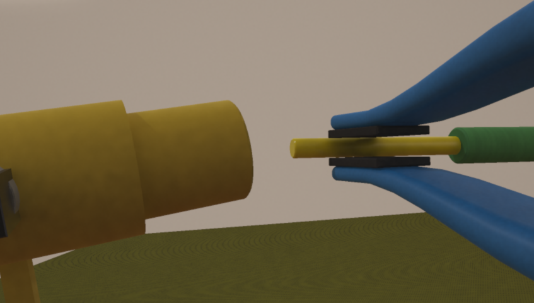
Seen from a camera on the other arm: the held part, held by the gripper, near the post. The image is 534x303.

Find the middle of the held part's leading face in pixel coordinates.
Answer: (236, 149)
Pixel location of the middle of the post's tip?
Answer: (292, 148)
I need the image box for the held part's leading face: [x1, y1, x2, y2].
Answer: [222, 99, 254, 198]
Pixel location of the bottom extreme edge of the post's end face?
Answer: (292, 158)
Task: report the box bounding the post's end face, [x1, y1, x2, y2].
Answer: [289, 138, 295, 158]
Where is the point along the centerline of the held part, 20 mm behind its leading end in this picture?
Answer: (28, 185)
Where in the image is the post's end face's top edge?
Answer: (292, 138)
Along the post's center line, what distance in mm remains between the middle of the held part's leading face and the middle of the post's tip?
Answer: 30 mm
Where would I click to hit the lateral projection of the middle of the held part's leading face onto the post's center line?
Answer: (182, 150)
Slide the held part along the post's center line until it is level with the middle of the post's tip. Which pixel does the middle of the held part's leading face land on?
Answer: (481, 145)
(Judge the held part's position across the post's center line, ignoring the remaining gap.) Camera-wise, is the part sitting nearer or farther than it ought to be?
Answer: nearer
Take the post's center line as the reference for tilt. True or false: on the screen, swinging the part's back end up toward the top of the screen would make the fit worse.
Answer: False
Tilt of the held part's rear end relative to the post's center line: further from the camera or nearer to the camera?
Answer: Nearer
